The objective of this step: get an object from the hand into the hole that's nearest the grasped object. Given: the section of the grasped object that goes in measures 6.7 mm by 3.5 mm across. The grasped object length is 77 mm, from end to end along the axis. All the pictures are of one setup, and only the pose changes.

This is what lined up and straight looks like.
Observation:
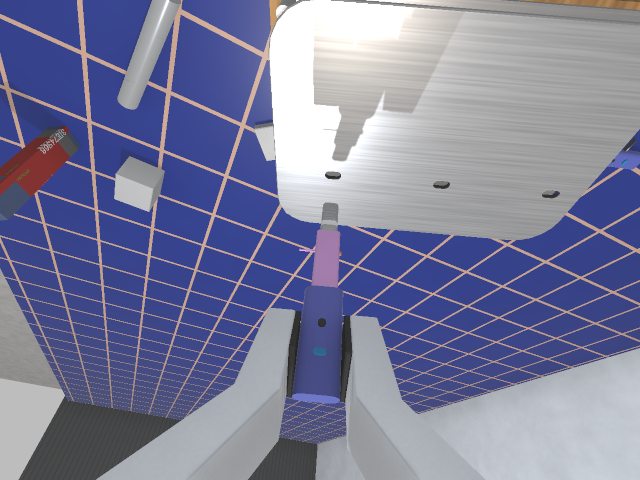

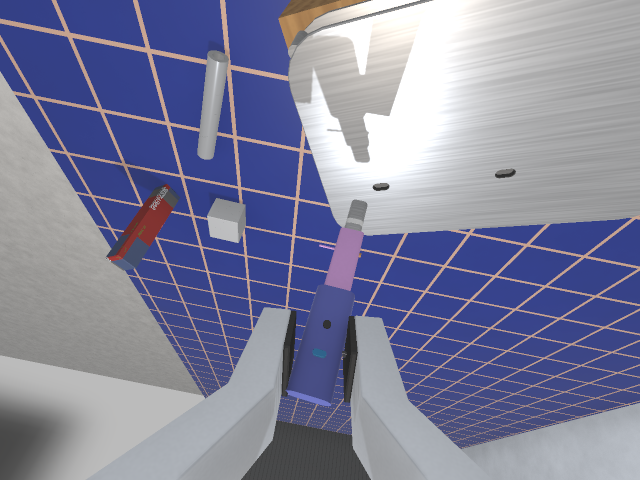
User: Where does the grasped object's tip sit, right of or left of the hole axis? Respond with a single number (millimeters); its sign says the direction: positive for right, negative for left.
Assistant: -9
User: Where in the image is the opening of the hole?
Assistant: (381, 186)

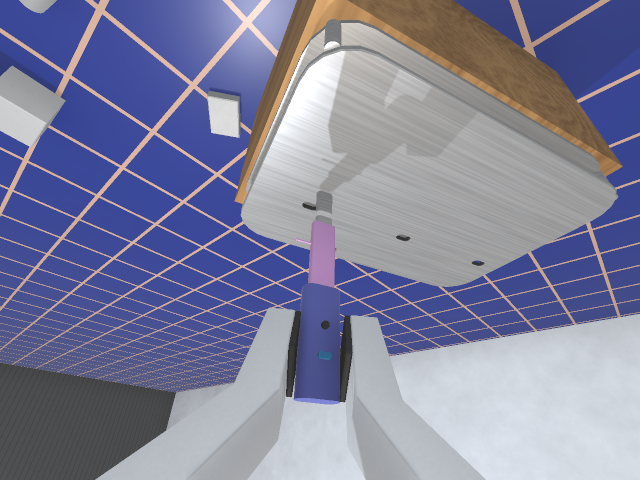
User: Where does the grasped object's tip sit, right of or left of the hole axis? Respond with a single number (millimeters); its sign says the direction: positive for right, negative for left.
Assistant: 6
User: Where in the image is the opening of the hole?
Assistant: (310, 206)

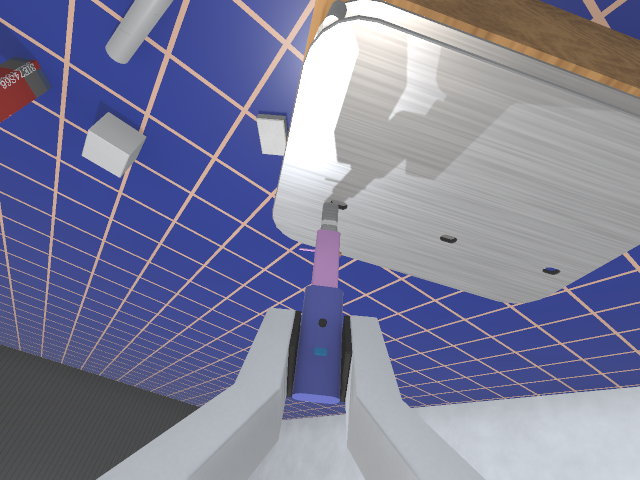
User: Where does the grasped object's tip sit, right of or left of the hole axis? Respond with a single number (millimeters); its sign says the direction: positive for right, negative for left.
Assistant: -3
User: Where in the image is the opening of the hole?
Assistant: (338, 204)

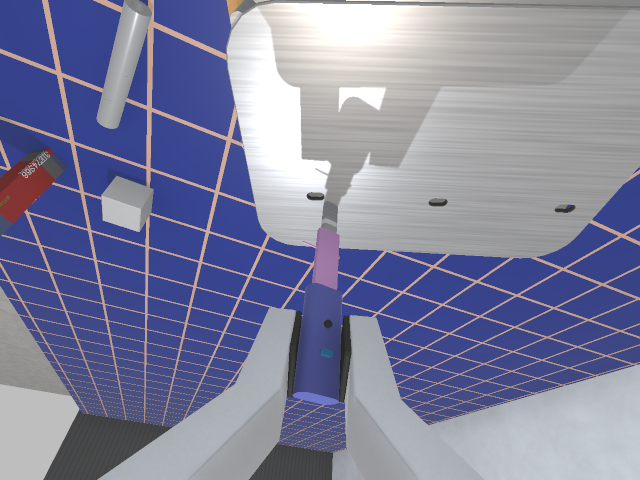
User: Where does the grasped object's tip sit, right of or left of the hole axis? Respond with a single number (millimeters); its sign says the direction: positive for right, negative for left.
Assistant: 7
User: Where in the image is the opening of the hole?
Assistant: (315, 196)

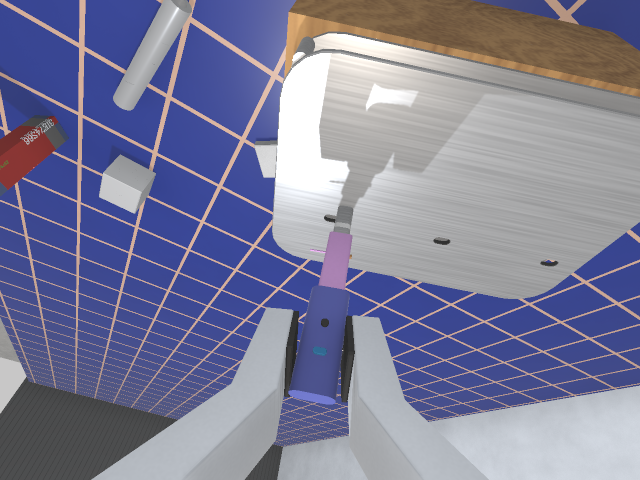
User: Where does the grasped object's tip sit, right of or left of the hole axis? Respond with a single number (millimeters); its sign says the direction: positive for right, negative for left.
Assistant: 5
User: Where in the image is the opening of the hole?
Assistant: (332, 218)

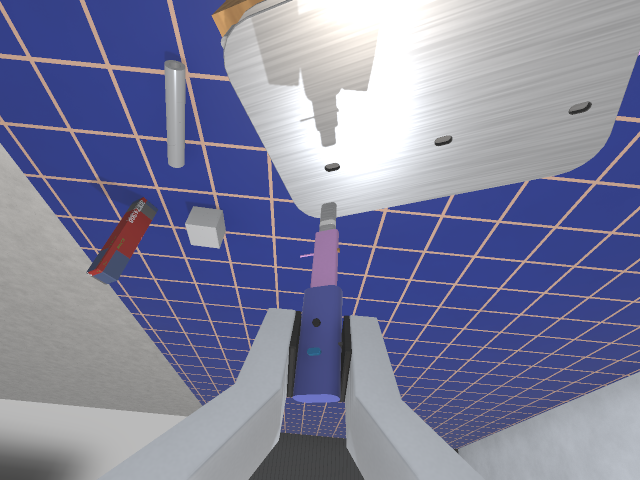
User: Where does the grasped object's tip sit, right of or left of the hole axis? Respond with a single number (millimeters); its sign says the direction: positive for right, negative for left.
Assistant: 0
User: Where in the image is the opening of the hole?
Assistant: (332, 167)

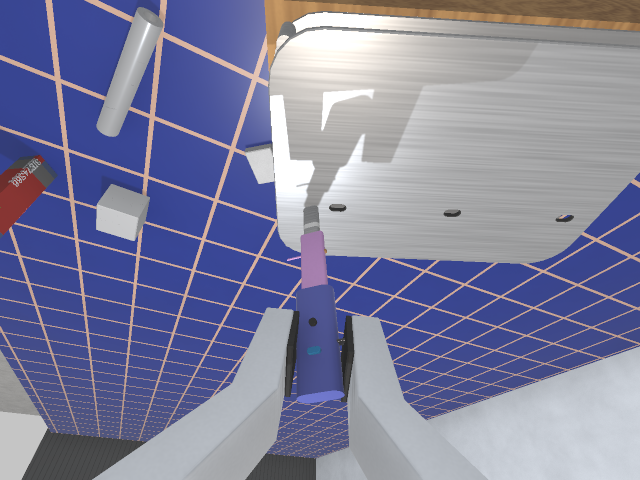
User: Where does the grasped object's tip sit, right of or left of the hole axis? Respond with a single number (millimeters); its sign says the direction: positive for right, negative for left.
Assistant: -12
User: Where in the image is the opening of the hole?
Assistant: (337, 207)
